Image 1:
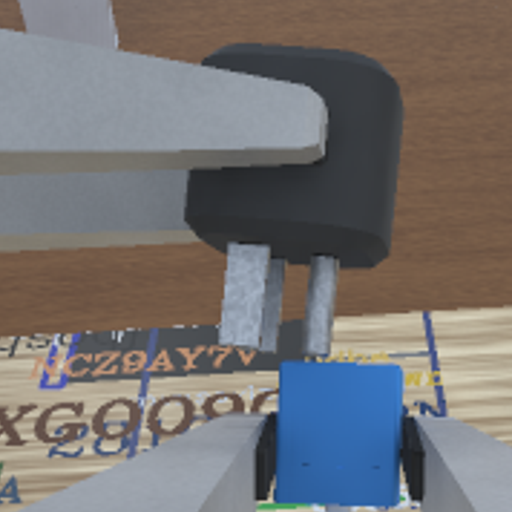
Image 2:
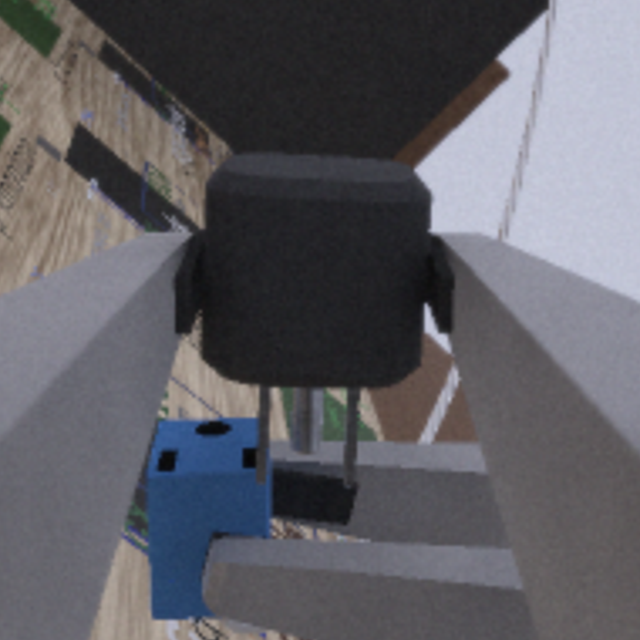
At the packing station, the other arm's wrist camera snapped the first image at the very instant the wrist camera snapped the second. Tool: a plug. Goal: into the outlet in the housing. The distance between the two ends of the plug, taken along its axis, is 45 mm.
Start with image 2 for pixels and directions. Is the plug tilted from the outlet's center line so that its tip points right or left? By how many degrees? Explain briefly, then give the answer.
Tip at [305, 464]
30 mm back along its center line: [315, 270]
If it were straight, that would be at [305, 273]
The difference has a component of 10.3 px right
At about 6.88 px/mm, that's 10.3 / 6.88 = 1.5 mm
Its rear end leans asin(1.5 / 30) = 3° that way, so its tip points left
Final answer: 3 deg left
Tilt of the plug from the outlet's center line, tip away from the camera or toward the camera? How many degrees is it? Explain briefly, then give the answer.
If it were straight, the plug would be seen about 64° from end-on
It's seen about 68° from end-on
Its rear end leans 68 - 64 = 4° away from the camera, so its tip points toward the camera
Final answer: 4 deg toward
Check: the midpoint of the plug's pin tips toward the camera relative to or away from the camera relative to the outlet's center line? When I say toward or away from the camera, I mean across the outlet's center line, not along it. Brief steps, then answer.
Image 2: tip at [305, 464], outlet at [211, 444]
Image 1: tip at [279, 353], outlet at [344, 367]
Let g be the gap along the axis, d the offset away from image 2's camera, and s the offset to the right in image 2
s ≈ 14.4 mm
In image 2 it looks -3.7 mm out along the axis: 0.91 g + 0.42 d - 0.02 s = -3.7
In image 1 it looks -10.7 mm across the axis (right is positive): 1.0 d - 0.08 s = -10.7
Solving: g = 0.7 mm, d = -9.5 mm
Final answer: toward
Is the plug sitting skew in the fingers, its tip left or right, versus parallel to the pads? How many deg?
3 deg left
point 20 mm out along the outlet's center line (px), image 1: [349, 256]
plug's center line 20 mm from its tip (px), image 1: [292, 231]
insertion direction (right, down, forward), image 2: [-0.02, 0.97, 0.23]
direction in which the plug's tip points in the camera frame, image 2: [-0.06, 0.99, 0.16]
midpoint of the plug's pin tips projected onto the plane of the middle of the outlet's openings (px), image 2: [305, 468]
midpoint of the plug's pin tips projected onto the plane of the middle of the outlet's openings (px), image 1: [279, 357]
